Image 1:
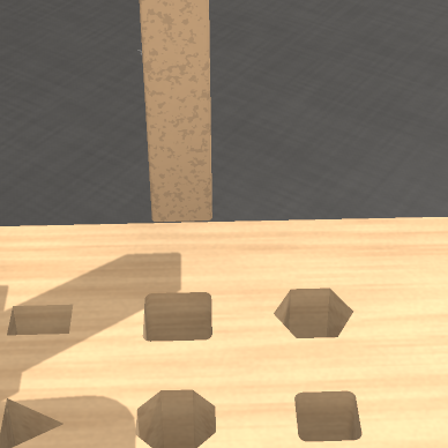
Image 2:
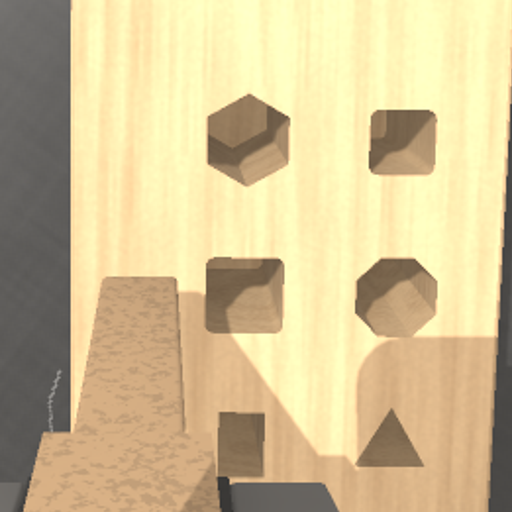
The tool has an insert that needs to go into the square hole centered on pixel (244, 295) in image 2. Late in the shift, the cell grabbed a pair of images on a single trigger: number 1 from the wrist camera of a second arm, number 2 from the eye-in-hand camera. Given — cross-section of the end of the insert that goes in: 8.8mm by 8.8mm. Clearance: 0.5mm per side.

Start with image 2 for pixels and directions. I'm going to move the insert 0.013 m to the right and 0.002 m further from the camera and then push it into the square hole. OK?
Yes. It's already straight, so go ahead.
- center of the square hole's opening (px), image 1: [177, 316]
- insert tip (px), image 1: [182, 203]
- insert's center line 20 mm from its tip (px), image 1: [177, 89]
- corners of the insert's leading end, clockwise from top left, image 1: [153, 186], [210, 185], [212, 221], [152, 223]
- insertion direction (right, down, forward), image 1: [-0.01, 0.82, 0.57]
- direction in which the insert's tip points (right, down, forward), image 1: [-0.01, 0.82, 0.58]
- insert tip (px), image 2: [139, 312]
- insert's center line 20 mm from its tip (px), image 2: [136, 372]
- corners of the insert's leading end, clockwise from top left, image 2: [101, 276], [177, 276], [177, 349], [102, 349]
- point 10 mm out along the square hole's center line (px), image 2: [250, 319]
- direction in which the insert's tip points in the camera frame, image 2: [-0.01, -0.14, 0.99]
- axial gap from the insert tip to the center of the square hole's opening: 0.010 m
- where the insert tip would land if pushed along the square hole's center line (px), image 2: [141, 288]
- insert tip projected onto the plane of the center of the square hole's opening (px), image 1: [184, 256]
